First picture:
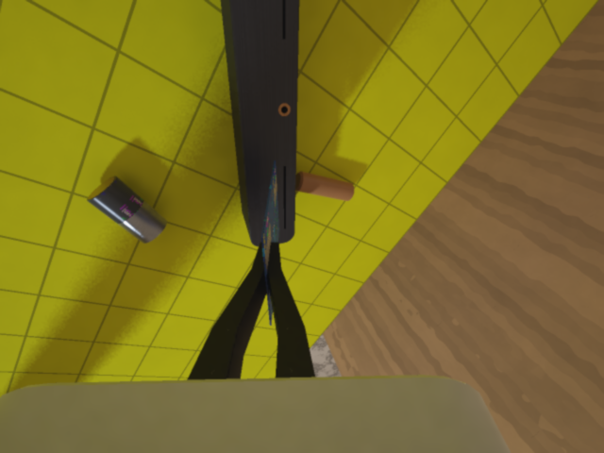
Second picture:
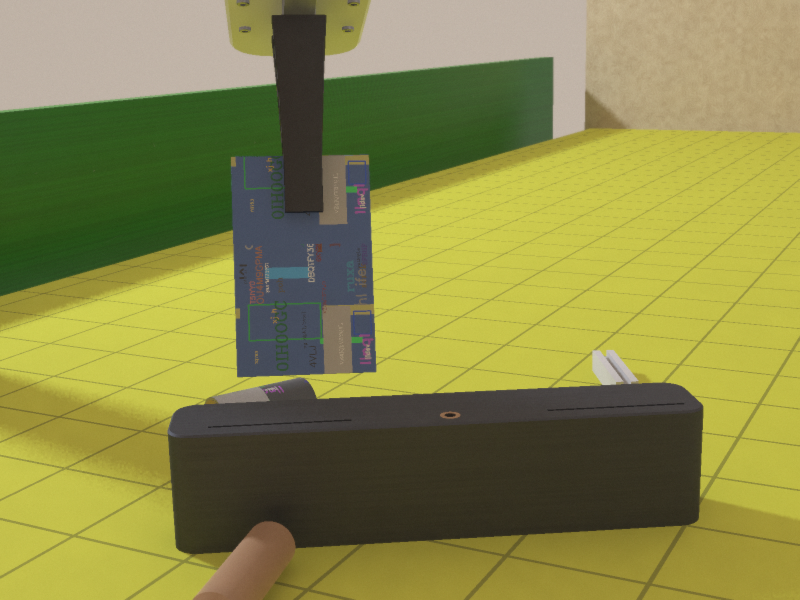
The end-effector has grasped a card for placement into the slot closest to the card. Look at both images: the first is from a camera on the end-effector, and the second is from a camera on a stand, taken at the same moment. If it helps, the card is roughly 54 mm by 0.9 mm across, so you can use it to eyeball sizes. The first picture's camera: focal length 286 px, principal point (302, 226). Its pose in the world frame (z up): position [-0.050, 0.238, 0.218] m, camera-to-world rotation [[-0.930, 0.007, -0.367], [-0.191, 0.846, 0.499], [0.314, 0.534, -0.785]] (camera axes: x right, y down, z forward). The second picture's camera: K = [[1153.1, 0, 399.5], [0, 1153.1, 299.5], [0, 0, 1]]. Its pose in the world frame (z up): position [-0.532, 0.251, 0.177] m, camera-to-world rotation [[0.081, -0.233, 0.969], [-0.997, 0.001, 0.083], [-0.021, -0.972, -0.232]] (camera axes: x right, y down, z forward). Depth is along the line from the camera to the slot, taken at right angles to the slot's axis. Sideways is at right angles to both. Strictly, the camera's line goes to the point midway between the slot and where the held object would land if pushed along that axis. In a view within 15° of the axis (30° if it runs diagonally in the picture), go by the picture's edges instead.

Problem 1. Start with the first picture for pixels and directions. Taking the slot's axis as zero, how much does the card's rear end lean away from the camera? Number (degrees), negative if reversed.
-8
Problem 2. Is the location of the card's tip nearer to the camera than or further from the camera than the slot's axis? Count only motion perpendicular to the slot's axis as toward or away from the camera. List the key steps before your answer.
The first picture: tip at (276, 197), slot at (284, 199)
The second picture: tip at (307, 374), slot at (279, 423)
Let g be the gap along the axis, d the offset away from the first picture's camera, and s the offset to the right in the first picture
s ≈ -4.4 mm
In the first picture it looks -3.9 mm out along the axis: 0.53 g + 0.85 d + 0.02 s = -3.9
In the second picture it looks 18.2 mm out along the axis: 0.94 g - 0.13 d - 0.3 s = 18.2
Solving: g = 16.0 mm, d = -14.4 mm
=> nearer
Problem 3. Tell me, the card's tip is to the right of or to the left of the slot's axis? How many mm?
left, 4.4 mm
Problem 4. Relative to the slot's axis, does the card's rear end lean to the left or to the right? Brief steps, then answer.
Tip at (276, 197)
50 mm back along its center line: (272, 239)
If it were straight, that would be at (298, 238)
The difference has a component of 23.6 px to the left
At about 1.8 px/mm, that's 23.6 / 1.8 = 13.1 mm
Its rear end leans asin(13.1 / 50) = 15° that way, so its tip points to the right
=> left
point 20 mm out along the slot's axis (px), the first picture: (292, 212)
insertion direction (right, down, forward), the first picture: [-0.31, -0.53, 0.78]
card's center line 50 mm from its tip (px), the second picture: (303, 246)
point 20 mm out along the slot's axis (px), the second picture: (277, 373)
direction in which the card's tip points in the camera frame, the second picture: [0.04, 1.00, -0.06]
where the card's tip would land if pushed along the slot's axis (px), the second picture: (308, 413)
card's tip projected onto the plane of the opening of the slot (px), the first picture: (271, 187)
